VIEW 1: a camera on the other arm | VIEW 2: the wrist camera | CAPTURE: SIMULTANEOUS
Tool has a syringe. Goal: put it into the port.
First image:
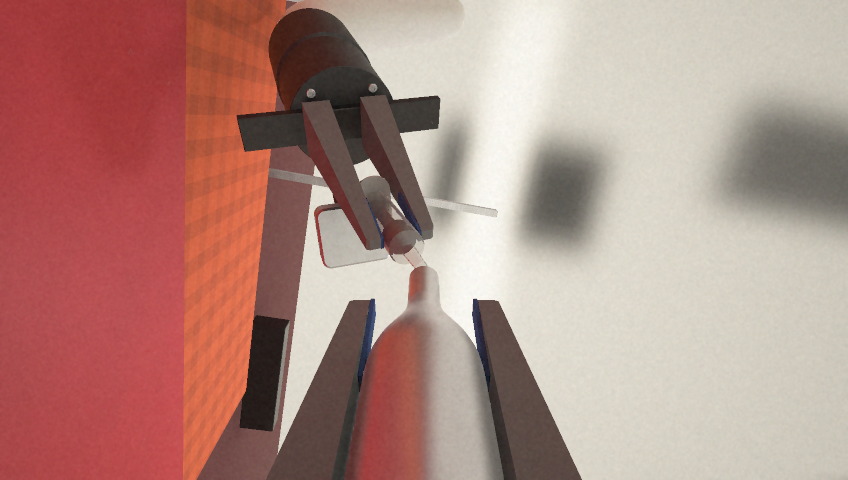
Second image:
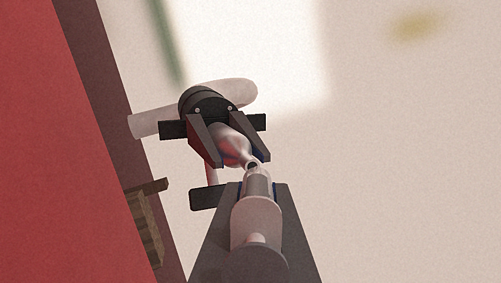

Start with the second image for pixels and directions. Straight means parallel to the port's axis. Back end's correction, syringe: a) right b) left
a
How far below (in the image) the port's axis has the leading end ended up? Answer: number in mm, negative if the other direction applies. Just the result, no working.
-1.9
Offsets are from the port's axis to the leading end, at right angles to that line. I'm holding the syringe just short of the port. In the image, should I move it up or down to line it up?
down
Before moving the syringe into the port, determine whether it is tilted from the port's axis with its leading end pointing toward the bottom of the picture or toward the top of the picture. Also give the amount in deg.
Up, 0.9°
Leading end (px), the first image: (421, 267)
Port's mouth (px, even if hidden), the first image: (423, 279)
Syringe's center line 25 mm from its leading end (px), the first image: (401, 239)
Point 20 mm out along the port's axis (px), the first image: (423, 252)
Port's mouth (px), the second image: (252, 166)
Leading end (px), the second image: (257, 169)
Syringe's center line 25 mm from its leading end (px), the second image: (256, 186)
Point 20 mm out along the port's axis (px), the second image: (263, 177)
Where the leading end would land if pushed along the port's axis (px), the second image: (251, 164)
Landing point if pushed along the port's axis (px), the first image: (421, 284)
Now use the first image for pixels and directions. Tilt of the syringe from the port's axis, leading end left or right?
Right
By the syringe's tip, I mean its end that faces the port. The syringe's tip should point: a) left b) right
a
